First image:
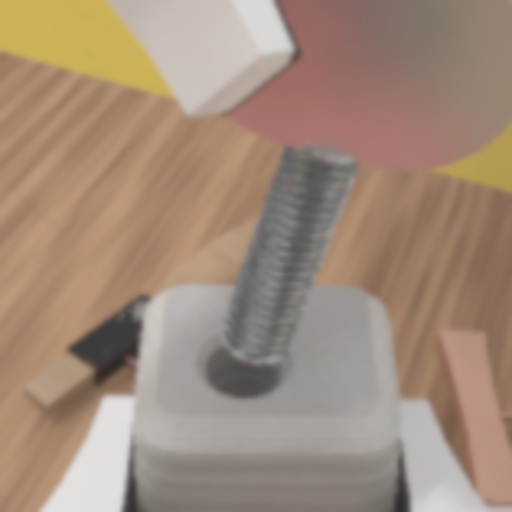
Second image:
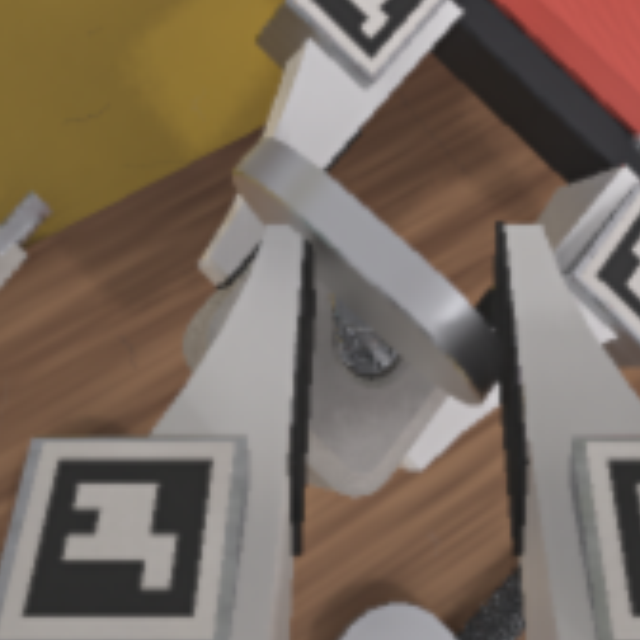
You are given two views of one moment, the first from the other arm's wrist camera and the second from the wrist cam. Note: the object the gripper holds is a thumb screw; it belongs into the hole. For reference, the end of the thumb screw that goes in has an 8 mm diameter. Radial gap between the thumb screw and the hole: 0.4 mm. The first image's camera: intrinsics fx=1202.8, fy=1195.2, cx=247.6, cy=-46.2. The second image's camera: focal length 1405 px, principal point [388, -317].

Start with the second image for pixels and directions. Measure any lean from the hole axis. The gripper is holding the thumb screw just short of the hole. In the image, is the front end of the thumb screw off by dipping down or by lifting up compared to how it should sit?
down

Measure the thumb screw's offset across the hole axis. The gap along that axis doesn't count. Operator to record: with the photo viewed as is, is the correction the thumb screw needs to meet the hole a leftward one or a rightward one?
Rightward

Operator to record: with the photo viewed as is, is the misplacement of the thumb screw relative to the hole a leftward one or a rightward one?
Leftward

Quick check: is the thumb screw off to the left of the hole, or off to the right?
It's off to the left.

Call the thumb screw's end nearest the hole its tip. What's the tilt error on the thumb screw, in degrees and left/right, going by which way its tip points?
14° right

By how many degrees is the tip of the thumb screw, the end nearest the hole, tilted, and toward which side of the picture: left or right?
14° to the right

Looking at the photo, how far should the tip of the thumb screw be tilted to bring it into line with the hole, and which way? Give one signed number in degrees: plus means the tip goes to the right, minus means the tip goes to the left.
-14°
